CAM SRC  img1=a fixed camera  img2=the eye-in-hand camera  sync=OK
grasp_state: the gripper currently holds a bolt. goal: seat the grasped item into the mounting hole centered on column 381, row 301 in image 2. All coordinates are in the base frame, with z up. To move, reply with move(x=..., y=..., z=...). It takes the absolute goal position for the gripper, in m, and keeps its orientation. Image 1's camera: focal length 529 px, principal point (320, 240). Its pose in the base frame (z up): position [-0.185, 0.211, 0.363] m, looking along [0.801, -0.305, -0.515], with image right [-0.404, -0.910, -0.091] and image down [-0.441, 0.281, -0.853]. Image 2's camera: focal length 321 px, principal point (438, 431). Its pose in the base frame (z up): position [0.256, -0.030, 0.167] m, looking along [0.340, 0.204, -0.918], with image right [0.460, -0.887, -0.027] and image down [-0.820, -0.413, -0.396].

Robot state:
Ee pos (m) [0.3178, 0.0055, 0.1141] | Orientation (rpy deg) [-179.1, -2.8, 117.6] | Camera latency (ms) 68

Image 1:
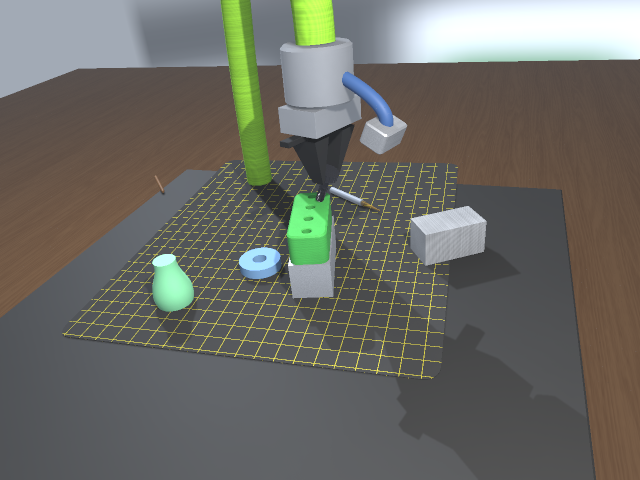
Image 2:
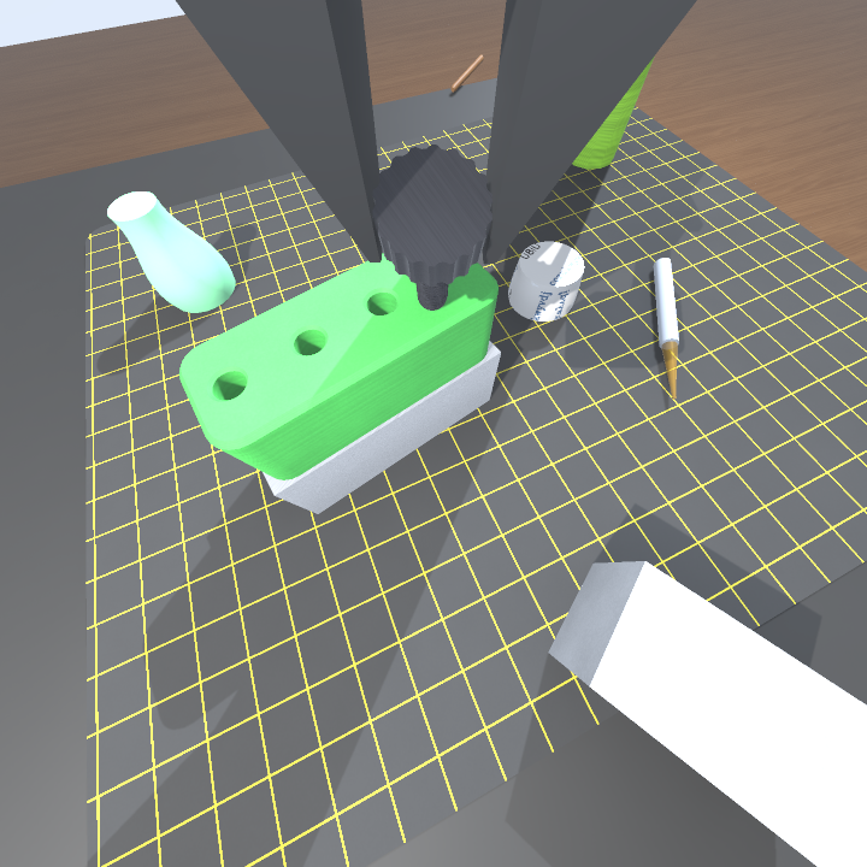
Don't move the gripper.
move(x=0.3178, y=0.0055, z=0.1141)
